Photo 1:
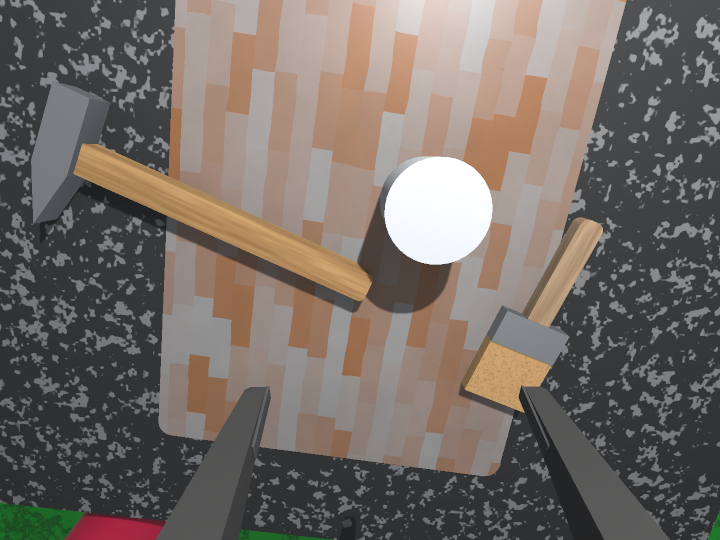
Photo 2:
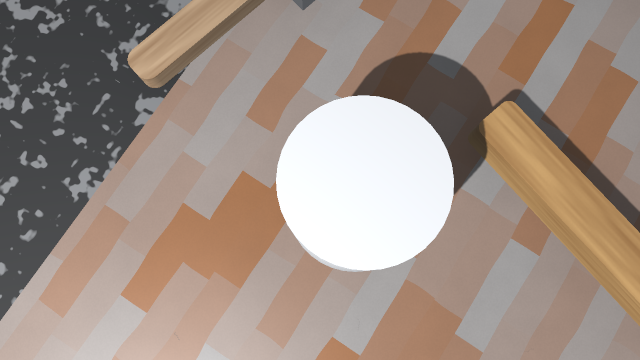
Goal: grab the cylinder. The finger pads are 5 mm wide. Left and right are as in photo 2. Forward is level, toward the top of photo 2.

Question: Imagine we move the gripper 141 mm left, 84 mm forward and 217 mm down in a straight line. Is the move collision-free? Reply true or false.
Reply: false
